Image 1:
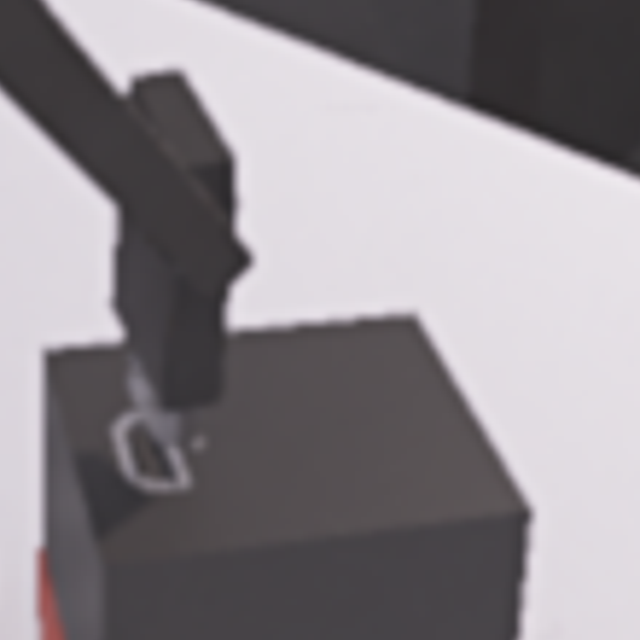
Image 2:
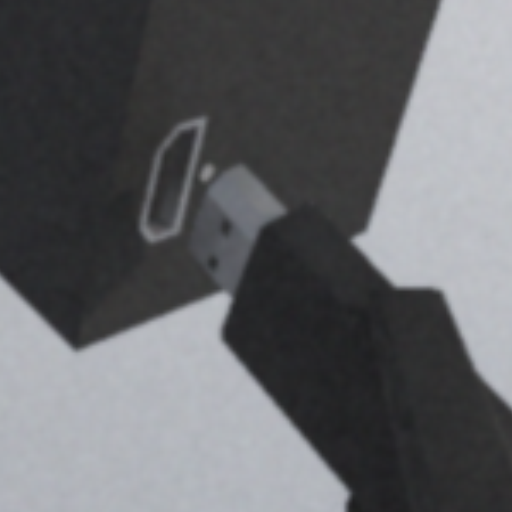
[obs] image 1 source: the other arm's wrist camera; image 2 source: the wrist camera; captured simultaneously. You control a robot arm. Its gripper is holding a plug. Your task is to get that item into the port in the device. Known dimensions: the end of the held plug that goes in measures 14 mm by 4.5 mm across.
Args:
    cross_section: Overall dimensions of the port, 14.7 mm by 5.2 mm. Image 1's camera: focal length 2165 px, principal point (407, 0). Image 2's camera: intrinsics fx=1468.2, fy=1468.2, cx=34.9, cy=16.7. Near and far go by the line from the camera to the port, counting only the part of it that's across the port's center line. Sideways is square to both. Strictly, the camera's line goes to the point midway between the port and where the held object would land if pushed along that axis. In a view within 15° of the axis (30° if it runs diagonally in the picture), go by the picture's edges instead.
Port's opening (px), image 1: (148, 450)
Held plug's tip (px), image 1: (159, 411)
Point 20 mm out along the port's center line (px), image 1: (151, 306)
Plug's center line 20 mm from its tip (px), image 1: (169, 283)
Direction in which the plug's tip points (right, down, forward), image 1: [-0.12, 0.84, 0.53]
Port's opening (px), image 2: (170, 183)
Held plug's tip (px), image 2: (210, 211)
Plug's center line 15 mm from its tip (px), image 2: (299, 310)
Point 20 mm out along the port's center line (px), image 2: (296, 286)
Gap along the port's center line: 6 mm
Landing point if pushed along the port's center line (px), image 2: (177, 183)
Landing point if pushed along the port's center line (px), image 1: (158, 451)
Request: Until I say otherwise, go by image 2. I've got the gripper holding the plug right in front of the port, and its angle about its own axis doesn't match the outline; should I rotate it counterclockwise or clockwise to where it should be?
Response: Rotate it 9° clockwise.
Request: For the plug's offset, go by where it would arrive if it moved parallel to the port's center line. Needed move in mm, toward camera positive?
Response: 1 mm
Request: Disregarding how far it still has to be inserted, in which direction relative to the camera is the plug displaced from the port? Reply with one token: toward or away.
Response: away
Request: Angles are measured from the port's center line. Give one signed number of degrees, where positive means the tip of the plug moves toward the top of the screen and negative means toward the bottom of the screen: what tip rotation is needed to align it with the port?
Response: -8
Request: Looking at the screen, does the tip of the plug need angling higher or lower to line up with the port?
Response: Lower
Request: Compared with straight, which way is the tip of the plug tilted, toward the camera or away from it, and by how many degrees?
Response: Toward the camera, 7°
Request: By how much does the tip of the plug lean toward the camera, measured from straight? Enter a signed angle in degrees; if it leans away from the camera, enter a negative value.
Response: 7°
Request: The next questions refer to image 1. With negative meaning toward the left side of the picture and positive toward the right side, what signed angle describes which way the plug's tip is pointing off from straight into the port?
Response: -2°
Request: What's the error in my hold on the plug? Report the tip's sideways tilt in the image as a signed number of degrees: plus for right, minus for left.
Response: -2°
